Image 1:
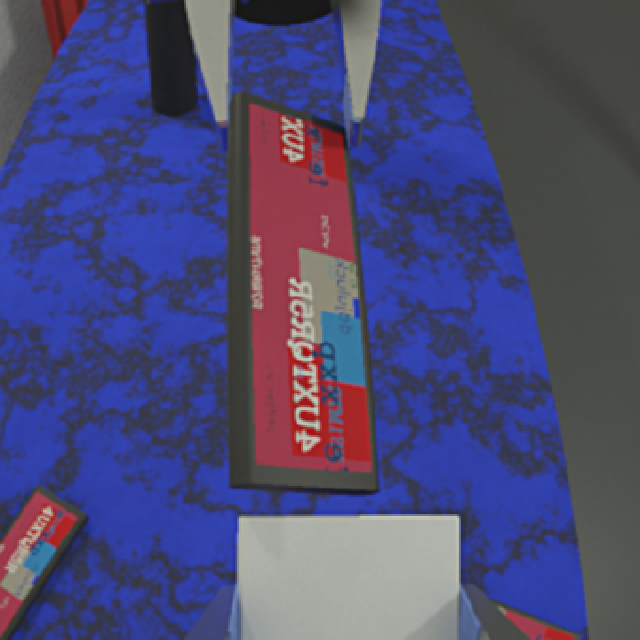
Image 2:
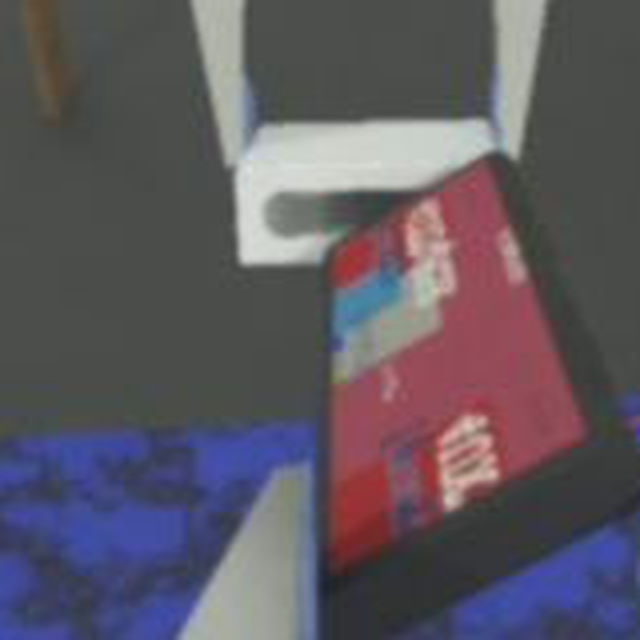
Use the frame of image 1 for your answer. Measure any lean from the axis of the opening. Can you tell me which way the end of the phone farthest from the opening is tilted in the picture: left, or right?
Left
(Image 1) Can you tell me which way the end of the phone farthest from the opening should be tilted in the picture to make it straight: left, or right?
Right
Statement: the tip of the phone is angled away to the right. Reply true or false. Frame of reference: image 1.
true
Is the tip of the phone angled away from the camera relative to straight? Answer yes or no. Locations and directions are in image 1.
no
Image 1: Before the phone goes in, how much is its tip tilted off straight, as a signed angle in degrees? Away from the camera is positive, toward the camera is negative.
-3°
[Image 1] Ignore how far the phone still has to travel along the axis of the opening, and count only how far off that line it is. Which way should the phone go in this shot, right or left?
It should go right.
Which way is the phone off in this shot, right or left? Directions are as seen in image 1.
It's off to the left.
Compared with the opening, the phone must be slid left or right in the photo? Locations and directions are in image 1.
Right
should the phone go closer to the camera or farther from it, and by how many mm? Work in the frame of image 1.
farther from the camera, 1.8 mm
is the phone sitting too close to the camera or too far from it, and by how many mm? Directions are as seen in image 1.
too close to the camera, 1.8 mm
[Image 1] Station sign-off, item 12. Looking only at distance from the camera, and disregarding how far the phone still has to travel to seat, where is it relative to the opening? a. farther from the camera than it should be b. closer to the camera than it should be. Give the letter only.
b
